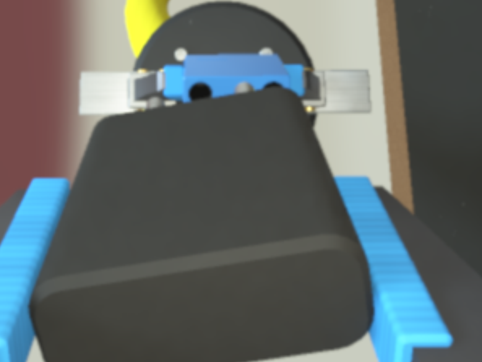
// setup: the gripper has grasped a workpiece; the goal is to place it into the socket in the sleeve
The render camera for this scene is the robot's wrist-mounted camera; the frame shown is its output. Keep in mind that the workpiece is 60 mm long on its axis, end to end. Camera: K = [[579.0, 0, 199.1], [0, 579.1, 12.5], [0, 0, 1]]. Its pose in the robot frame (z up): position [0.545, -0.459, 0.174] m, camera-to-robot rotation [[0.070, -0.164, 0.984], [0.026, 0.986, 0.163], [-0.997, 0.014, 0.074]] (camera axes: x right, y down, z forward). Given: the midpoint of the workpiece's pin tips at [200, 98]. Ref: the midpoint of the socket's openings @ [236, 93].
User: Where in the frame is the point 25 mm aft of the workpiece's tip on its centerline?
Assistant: [200, 159]
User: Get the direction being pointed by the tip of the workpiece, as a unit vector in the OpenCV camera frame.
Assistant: [0.00, -0.27, 0.96]
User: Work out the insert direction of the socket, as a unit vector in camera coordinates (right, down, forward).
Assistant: [0.00, -0.16, 0.99]
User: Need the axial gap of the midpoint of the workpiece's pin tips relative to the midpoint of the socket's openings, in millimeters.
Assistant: 28
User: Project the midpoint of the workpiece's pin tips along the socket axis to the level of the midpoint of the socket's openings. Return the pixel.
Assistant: [199, 65]
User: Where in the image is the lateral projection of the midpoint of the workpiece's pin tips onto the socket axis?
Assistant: [245, 132]
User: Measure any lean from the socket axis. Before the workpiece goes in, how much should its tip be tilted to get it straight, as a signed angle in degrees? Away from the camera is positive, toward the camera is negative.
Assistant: +6°
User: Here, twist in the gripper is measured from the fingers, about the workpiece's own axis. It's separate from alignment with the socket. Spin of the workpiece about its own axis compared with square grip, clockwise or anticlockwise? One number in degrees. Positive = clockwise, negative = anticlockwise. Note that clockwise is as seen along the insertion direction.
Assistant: -10
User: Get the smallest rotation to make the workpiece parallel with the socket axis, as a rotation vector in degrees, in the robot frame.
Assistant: [0, 0, 6]
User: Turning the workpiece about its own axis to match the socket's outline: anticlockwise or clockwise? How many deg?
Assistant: 10 deg clockwise
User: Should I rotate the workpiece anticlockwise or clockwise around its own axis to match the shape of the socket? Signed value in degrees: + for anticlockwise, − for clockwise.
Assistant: -10
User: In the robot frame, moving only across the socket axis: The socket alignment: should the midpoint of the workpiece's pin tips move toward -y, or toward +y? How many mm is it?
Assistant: 8 mm +y
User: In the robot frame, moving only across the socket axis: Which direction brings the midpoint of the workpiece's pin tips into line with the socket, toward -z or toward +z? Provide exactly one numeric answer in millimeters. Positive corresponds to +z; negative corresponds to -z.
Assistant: -9
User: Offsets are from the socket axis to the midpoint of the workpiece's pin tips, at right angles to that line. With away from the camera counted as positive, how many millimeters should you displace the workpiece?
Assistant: 9 mm
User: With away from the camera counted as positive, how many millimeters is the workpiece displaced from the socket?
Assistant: -9 mm
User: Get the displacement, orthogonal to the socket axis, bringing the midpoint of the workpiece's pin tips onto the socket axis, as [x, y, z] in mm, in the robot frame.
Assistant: [0.7, 7.7, -9.4]
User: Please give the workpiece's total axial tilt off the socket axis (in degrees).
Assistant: 6
